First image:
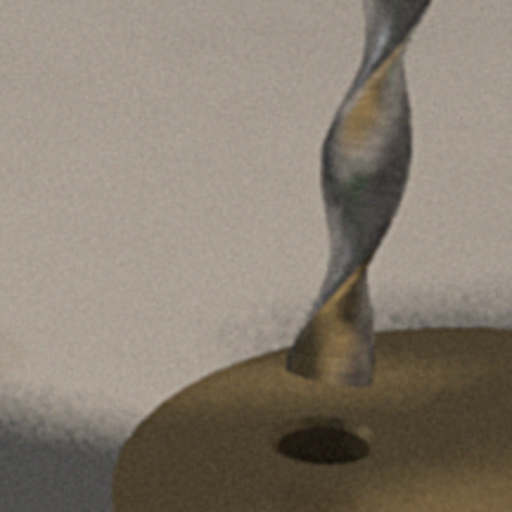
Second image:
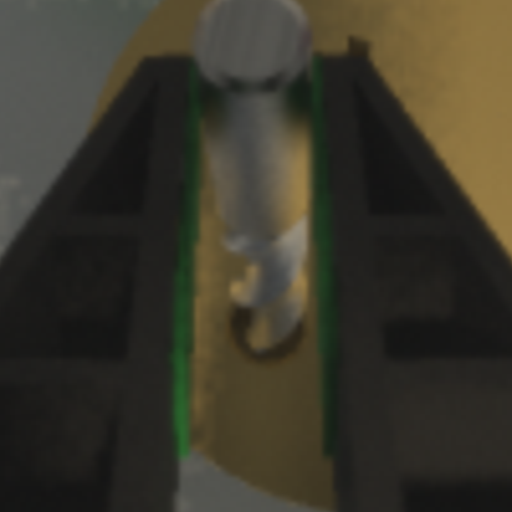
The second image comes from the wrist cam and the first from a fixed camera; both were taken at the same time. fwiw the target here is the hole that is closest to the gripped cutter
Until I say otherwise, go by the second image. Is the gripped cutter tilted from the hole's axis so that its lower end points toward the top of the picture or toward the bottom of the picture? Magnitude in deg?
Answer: Down, 6.7°
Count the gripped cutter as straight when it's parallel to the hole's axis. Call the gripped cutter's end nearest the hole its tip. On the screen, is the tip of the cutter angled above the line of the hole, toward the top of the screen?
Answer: No
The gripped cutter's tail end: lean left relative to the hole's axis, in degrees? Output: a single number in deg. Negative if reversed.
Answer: 1.0
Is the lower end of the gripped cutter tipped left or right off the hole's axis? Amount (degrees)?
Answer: Right, 1.0°
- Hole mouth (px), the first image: (324, 440)
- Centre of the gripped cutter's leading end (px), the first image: (328, 376)
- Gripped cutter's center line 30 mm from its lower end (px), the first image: (378, 86)
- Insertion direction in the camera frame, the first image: [-0.08, 0.93, 0.37]
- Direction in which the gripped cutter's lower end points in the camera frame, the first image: [-0.18, 0.93, 0.31]
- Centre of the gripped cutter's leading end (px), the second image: (270, 317)
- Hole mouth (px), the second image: (268, 324)
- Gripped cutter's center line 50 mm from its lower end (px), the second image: (262, 195)
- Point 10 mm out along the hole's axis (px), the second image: (268, 314)
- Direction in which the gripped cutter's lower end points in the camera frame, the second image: [0.02, 0.37, 0.93]
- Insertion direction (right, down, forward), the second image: [0.01, 0.26, 0.96]
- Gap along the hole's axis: 7 mm
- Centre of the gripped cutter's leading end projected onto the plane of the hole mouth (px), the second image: (269, 324)
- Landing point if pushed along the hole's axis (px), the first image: (324, 441)
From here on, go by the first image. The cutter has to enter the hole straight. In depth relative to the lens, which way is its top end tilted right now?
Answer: Away from the lens
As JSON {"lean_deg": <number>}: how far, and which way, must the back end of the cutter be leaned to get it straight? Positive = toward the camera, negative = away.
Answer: {"lean_deg": 3.2}
